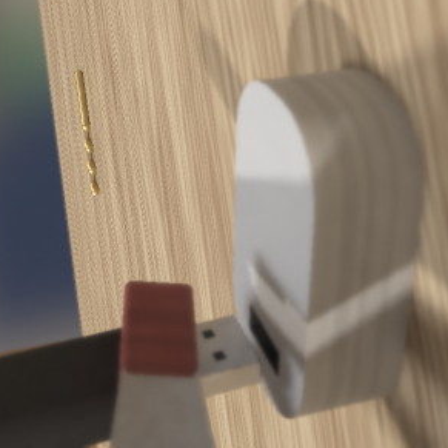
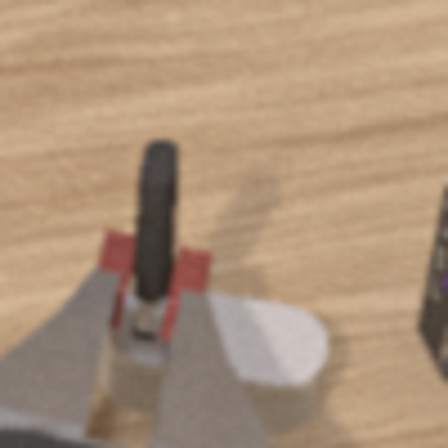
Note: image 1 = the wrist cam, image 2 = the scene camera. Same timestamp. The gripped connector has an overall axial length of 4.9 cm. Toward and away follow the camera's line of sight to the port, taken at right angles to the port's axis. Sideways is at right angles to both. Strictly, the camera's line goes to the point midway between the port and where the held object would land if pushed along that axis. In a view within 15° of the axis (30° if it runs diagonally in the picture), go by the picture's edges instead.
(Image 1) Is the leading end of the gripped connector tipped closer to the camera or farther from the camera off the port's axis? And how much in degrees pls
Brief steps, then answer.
If it were straight, the gripped connector would be seen about 73° from end-on
It's seen about 75° from end-on
Its rear end leans 75 - 73 = 2° farther from the camera, so its leading end points closer to the camera
Final answer: 2 degrees closer
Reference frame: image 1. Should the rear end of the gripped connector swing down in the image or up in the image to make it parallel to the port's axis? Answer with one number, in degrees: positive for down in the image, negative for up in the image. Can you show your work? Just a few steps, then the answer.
Leading end at [247, 347]
30 mm back along its center line: [66, 393]
If it were straight, that would be at [65, 385]
The difference has a component of 8.6 px down in the image
At about 6.86 px/mm, that's 8.6 / 6.86 = 1.3 mm
Its rear end leans asin(1.3 / 30) = 2° that way, so its leading end points up in the image
Final answer: -2
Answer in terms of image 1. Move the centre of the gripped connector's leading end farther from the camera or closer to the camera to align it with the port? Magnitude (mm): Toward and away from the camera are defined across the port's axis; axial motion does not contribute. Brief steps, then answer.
Image 1: leading end at [247, 347], port at [263, 339]
Image 2: leading end at [151, 317], port at [147, 322]
Let g be the gap along the axis, d the offset away from image 1's camera, and s the offset downward in image 1
s ≈ 0.6 mm
In image 1 it looks 2.9 mm out along the axis: 0.95 g + 0.31 d = 2.9
In image 2 it looks 0.9 mm across the axis (right is positive): -0.63 d - 0.77 s = 0.9
Solving: g = 3.8 mm, d = -2.2 mm
Final answer: 2.2 mm farther
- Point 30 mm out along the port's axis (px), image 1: [87, 376]
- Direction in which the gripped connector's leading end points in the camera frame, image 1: [0.96, -0.17, 0.22]
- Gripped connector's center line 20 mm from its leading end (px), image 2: [154, 255]
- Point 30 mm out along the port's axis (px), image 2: [158, 230]
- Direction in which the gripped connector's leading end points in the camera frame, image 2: [-0.07, 0.80, 0.60]
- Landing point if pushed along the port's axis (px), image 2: [150, 328]
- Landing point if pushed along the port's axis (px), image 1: [268, 342]
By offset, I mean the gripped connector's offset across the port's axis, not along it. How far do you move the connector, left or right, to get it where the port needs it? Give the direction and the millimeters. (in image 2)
0.9 mm left
